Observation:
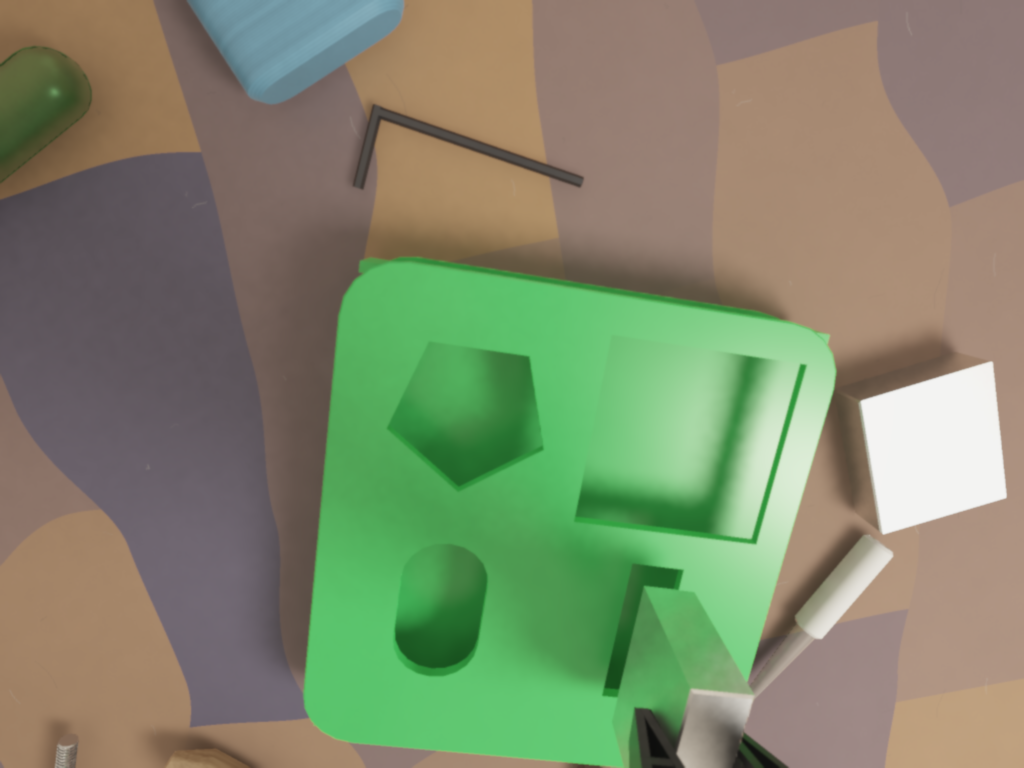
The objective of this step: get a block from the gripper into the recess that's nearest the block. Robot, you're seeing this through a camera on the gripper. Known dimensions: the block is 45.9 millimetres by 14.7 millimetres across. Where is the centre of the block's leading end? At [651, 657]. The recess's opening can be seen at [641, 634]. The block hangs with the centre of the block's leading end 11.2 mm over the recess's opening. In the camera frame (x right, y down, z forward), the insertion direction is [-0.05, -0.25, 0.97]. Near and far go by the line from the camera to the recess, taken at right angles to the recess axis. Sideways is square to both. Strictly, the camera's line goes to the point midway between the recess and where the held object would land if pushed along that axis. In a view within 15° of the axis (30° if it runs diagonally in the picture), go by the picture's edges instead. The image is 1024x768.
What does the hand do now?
Move the block 1 mm away from the viewer. Then push it straight in.
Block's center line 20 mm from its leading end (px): [672, 709]
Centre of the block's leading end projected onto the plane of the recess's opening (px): [641, 632]
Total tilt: 0 deg
